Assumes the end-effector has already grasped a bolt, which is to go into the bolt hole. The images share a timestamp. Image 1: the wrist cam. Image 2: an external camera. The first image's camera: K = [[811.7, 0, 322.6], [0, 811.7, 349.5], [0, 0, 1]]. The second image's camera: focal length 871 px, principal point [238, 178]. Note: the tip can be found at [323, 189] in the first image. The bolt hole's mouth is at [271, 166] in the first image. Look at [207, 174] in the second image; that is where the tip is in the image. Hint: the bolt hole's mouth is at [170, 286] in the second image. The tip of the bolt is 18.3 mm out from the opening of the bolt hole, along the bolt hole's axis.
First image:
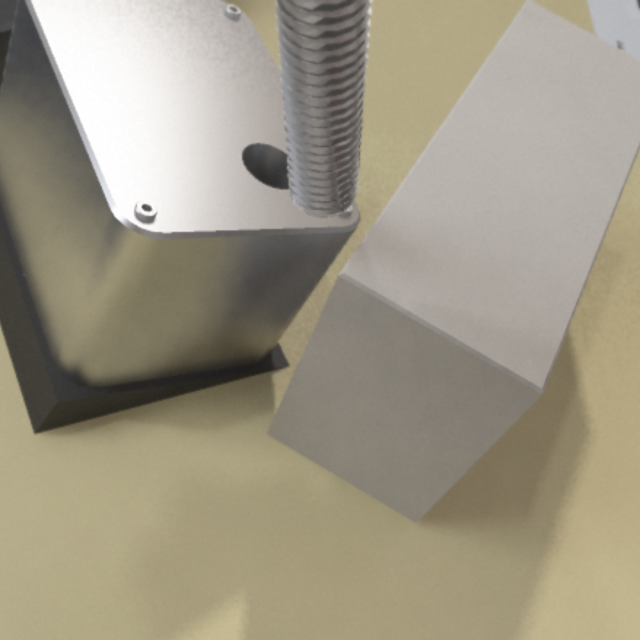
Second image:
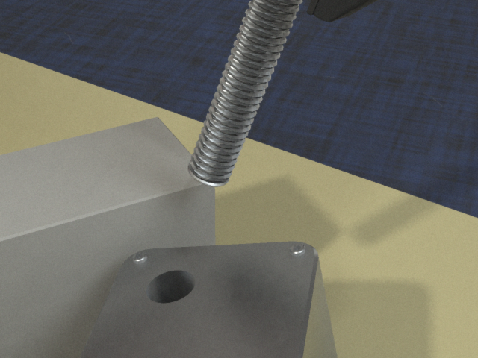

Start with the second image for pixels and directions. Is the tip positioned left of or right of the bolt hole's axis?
Right

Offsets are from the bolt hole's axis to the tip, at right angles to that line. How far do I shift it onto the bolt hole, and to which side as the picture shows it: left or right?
17 mm to the left
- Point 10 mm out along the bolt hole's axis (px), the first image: [291, 129]

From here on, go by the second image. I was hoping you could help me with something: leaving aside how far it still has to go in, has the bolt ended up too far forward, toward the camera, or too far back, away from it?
back

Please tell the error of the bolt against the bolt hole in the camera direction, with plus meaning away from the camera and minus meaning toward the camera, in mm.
+19 mm
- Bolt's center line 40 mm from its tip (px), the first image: [323, 12]

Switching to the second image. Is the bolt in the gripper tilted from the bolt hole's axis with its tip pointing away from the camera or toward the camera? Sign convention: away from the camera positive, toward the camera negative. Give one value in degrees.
8

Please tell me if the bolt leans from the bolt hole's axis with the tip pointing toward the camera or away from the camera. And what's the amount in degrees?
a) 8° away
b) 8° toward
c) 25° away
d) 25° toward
a
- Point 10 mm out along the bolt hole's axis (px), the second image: [161, 256]
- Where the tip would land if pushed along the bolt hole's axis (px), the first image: [281, 258]
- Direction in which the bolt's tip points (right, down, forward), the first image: [0.00, 0.37, 0.93]
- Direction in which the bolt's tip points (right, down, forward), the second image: [-0.33, 0.79, 0.51]
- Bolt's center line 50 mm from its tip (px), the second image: [272, 8]
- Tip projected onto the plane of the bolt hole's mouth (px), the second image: [221, 229]

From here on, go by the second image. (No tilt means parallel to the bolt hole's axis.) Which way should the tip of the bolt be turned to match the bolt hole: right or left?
Right

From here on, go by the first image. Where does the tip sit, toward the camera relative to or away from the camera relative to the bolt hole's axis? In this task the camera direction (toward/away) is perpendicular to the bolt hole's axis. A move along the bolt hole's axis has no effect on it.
Toward
